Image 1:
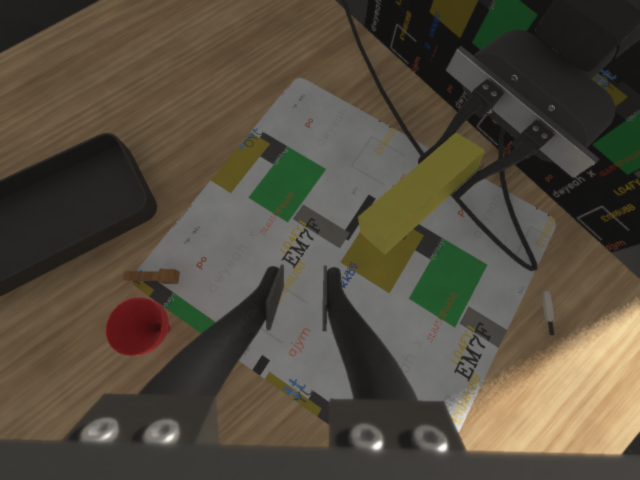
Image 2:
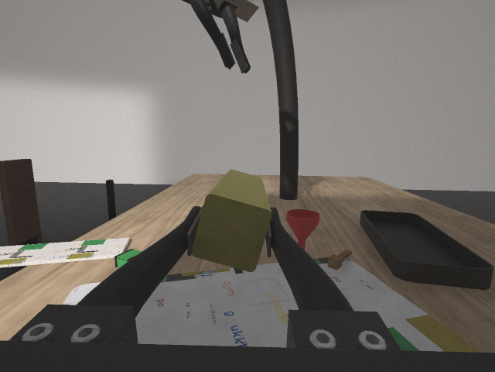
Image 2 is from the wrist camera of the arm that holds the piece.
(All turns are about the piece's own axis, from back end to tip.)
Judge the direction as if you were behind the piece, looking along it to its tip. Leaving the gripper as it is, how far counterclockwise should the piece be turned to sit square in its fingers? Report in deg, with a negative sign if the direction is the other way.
15.1

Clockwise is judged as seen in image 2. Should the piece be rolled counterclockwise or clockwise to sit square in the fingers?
Counterclockwise

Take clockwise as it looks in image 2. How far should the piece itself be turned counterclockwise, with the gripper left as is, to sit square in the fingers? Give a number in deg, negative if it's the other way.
15.1

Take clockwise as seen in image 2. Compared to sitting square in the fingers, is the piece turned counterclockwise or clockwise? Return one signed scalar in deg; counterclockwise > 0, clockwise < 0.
-15.1
